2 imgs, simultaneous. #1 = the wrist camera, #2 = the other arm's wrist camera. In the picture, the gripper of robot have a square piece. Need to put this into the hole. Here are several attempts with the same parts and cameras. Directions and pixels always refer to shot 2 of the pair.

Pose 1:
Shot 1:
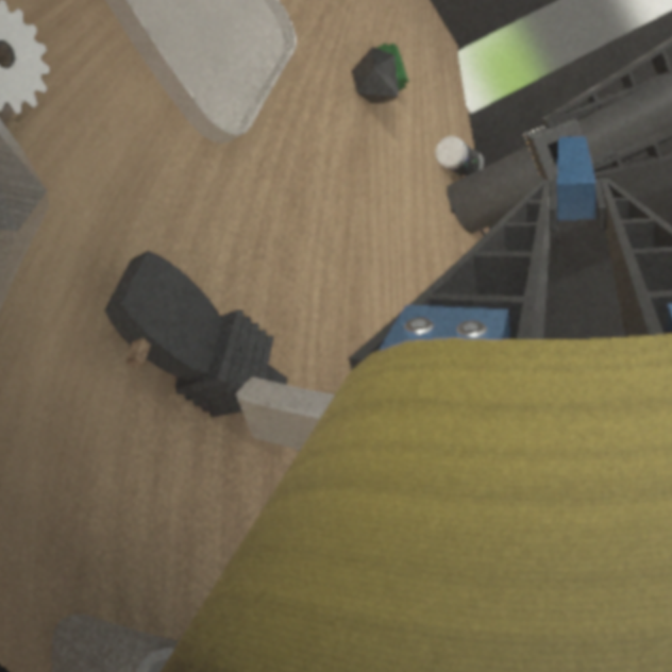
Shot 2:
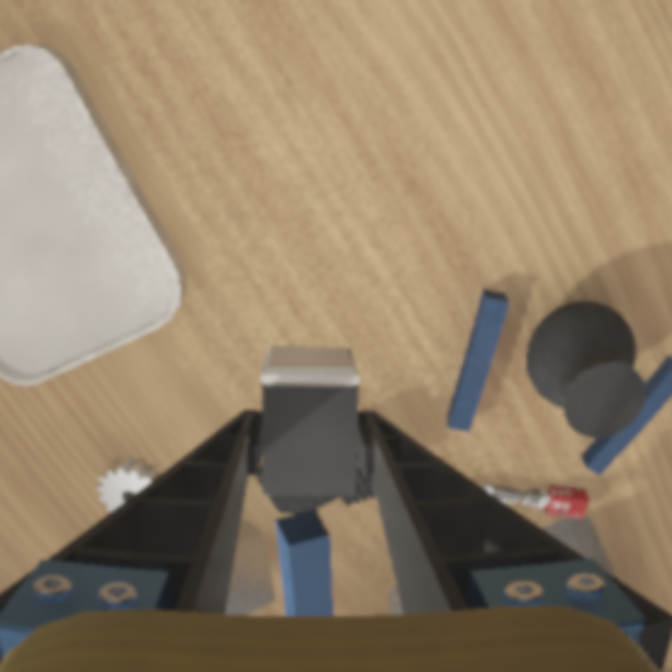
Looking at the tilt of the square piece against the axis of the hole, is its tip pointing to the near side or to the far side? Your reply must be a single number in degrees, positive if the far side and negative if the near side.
-13
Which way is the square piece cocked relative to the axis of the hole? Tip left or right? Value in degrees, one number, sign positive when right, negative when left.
-3
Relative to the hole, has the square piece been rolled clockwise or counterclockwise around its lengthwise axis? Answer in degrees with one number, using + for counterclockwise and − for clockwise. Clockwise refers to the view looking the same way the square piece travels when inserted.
-18
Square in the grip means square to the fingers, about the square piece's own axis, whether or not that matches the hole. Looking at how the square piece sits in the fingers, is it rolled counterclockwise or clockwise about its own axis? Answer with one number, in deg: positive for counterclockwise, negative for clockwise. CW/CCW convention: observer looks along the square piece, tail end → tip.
0
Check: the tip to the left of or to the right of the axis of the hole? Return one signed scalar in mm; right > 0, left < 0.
-1.6
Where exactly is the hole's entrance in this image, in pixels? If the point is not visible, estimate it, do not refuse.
[308, 476]
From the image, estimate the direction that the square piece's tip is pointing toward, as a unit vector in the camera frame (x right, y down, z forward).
[-0.05, -0.95, -0.32]

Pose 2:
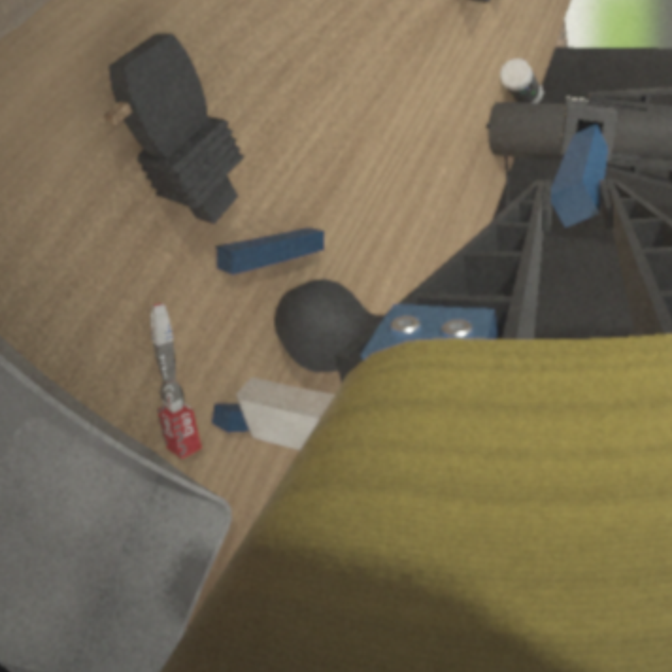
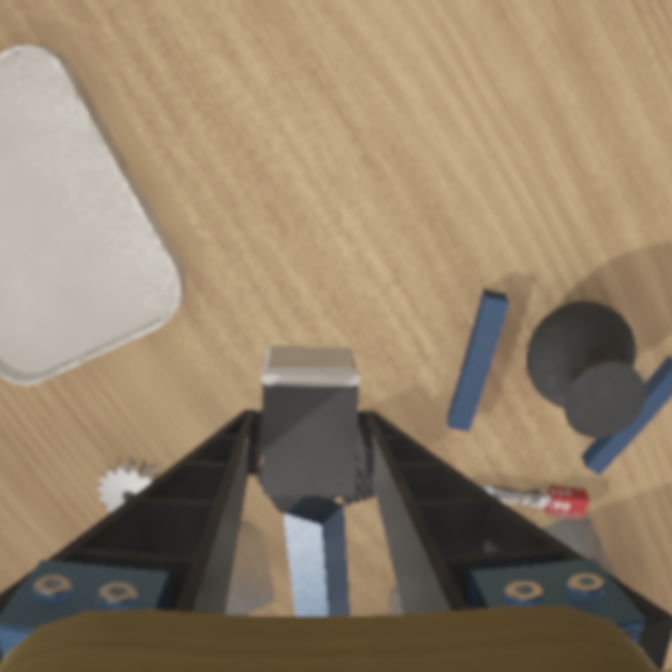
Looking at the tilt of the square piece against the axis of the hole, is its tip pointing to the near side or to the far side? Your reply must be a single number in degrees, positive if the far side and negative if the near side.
-6
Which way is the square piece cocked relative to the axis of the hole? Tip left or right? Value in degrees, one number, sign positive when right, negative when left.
-5
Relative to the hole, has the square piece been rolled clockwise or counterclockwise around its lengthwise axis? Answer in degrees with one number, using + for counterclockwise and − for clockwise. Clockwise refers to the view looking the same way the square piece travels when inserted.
35
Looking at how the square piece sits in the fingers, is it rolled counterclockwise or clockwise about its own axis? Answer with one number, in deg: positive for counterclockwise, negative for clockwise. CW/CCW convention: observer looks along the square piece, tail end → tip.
26
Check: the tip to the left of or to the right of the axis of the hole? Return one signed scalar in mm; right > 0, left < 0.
1.9
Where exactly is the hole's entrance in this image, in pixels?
[308, 476]
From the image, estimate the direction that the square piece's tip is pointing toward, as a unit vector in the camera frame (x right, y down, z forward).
[-0.07, -0.98, -0.20]
